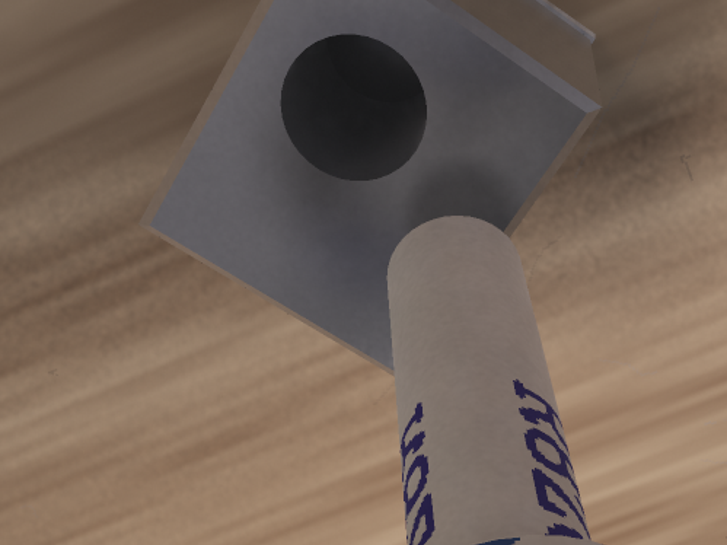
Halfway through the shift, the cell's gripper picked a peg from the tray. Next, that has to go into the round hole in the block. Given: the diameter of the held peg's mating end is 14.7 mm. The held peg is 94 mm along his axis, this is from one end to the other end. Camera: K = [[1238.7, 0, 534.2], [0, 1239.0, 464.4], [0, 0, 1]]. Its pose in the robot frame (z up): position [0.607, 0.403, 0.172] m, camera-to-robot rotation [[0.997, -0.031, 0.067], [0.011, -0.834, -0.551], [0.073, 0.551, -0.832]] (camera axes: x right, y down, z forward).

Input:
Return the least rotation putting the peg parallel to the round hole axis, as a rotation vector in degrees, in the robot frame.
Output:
[-7, -8, 0]
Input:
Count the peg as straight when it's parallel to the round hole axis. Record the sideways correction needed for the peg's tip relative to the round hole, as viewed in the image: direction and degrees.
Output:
Right, 10°
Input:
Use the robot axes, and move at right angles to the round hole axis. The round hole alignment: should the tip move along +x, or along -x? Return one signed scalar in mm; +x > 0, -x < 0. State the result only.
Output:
-10.9
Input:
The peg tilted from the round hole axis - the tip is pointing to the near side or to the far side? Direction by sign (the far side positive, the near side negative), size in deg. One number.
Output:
-5
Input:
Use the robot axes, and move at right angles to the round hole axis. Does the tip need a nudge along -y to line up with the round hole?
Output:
no
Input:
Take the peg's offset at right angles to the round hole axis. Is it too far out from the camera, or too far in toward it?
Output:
Too far out from the camera, 11.3 mm.
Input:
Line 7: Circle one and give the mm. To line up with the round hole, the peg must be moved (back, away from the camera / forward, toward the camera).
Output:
Forward, toward the camera, 11.3 mm
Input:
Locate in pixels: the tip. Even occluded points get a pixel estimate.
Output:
[454, 271]
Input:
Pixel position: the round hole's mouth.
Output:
[353, 109]
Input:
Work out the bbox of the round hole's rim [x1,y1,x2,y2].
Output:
[281, 34, 426, 180]
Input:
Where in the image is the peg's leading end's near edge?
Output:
[470, 223]
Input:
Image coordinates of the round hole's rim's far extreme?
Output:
[336, 177]
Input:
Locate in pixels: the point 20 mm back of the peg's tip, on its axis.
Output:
[470, 372]
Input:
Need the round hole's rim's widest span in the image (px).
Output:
152 px
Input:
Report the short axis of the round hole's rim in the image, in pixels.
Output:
140 px
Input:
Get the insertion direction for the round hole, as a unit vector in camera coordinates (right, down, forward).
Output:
[0.00, -0.51, 0.86]
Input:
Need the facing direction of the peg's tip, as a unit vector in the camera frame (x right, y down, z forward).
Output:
[-0.13, -0.61, 0.78]
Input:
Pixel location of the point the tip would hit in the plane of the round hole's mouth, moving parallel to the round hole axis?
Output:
[458, 245]
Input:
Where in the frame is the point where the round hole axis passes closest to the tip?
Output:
[344, 129]
